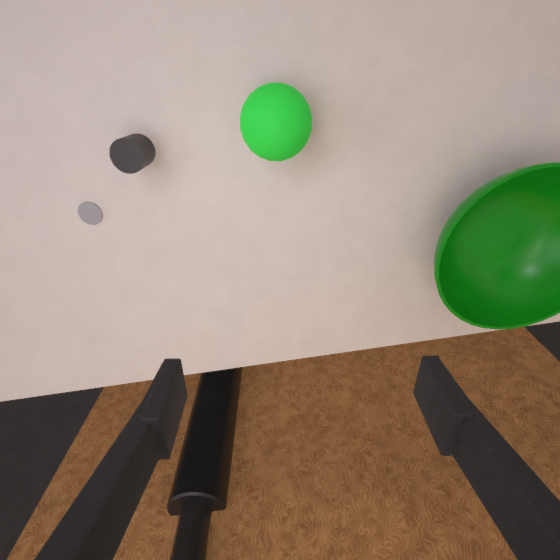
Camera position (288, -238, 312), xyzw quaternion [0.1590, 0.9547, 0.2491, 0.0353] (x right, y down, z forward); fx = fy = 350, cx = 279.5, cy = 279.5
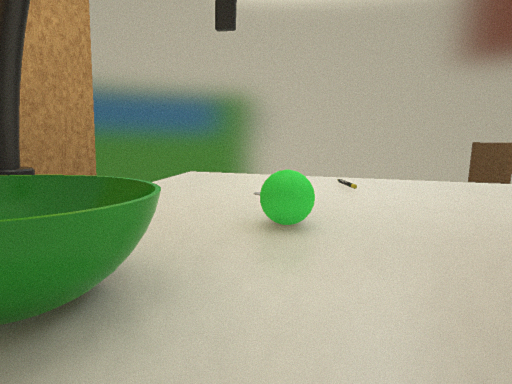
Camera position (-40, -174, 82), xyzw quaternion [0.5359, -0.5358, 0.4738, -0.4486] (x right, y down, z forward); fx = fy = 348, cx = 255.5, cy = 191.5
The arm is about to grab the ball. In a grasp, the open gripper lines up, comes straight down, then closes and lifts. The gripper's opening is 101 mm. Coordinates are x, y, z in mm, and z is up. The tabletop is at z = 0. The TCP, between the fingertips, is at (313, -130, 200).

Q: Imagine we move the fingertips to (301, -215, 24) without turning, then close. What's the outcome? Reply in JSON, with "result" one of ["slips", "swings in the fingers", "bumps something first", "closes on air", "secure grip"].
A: {"result": "secure grip"}

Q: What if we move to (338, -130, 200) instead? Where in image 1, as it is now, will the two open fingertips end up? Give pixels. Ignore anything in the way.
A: (134, 391) and (361, 388)

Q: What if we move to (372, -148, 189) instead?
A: (55, 365) and (274, 362)
